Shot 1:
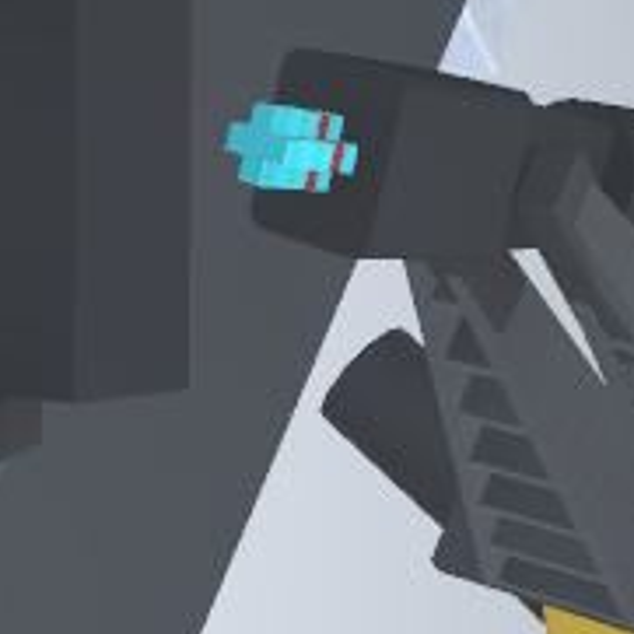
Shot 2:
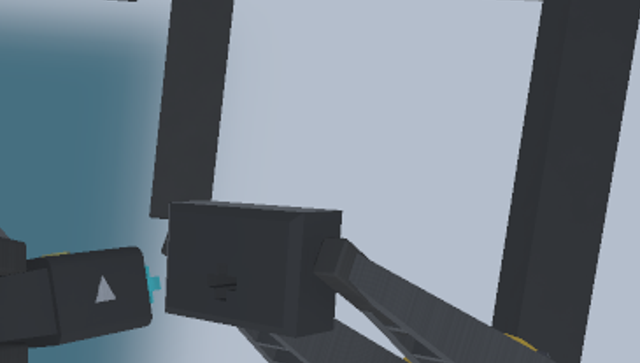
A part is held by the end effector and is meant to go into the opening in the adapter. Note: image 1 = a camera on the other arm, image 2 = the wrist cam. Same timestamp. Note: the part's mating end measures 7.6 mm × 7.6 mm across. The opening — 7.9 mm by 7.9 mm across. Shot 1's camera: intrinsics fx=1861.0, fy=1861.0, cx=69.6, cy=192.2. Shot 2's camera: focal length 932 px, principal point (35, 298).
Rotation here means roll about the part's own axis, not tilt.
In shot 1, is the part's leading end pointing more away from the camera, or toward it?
Toward
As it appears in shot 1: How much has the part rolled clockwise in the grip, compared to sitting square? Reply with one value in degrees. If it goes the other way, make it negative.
+5
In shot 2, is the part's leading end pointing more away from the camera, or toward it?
Away
